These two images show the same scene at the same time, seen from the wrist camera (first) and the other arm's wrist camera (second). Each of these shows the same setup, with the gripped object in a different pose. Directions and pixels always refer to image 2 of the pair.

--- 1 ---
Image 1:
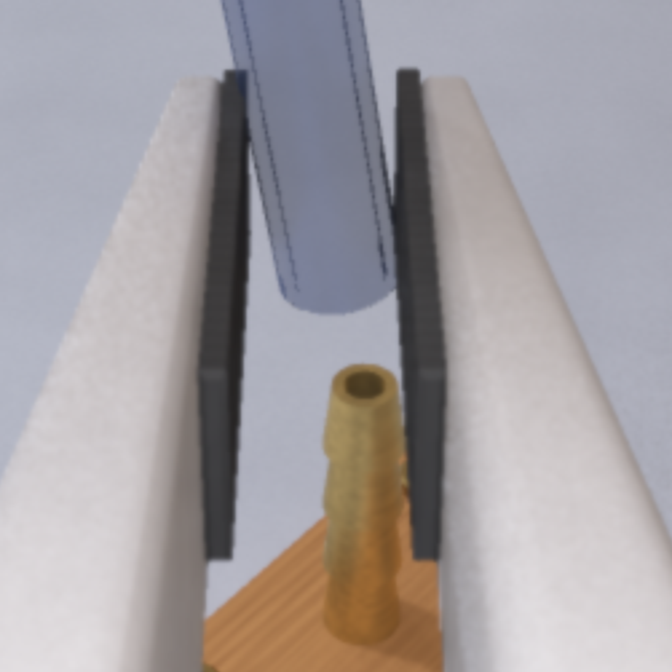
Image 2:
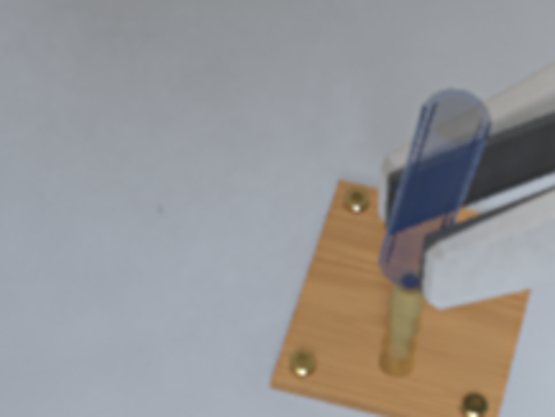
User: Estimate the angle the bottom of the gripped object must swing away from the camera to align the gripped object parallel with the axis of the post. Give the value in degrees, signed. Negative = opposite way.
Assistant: -7.0
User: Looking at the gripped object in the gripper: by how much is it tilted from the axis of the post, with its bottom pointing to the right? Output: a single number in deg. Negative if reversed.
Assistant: -4.6
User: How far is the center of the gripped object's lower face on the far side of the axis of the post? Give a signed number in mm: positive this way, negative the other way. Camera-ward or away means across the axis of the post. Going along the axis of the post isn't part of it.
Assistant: -3.2
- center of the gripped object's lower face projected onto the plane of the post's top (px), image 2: (403, 294)

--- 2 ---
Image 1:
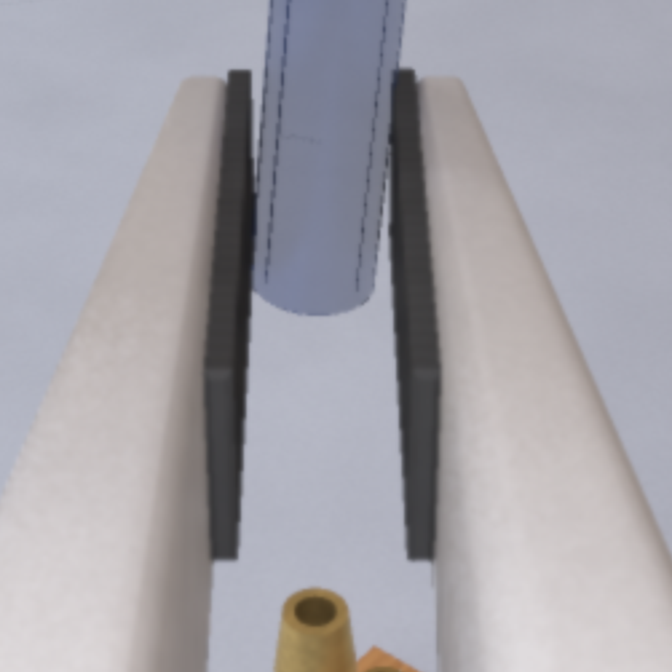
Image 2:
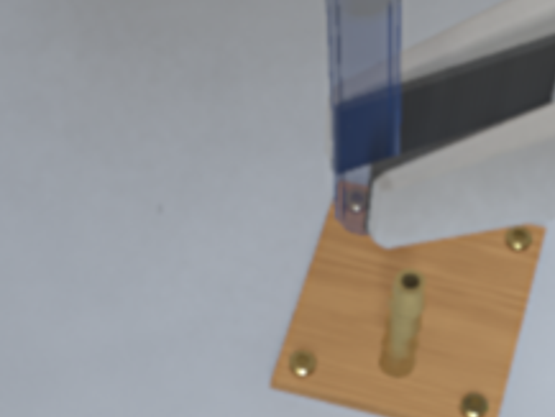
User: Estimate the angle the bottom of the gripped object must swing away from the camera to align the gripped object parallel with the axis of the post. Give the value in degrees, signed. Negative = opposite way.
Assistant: 2.8
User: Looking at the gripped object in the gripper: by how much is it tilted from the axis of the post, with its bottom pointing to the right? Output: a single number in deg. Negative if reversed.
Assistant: 4.7
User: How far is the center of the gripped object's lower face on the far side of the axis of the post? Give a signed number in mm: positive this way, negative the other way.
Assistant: -6.2
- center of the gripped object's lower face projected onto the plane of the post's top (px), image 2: (356, 301)
